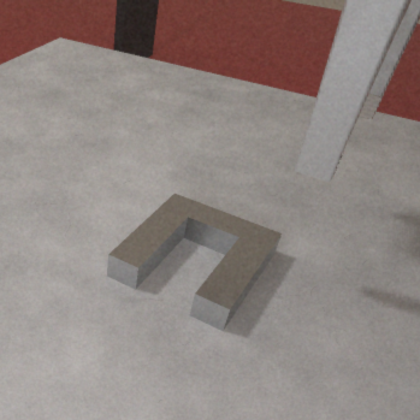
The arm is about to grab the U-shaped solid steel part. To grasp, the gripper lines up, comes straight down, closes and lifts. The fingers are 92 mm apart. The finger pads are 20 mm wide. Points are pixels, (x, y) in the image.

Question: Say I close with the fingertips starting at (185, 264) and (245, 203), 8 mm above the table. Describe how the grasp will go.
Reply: It's held firmly, and lifts cleanly.
